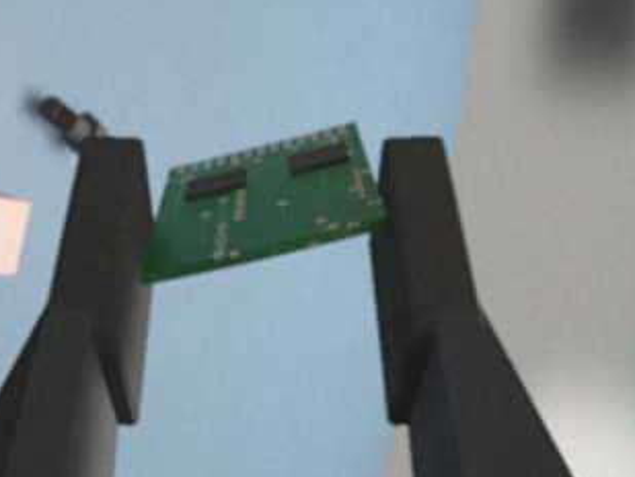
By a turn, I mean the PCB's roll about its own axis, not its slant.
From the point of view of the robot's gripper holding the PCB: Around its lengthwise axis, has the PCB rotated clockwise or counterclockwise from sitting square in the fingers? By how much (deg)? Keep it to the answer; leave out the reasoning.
Counterclockwise, 15.2°
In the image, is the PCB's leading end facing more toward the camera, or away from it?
Away
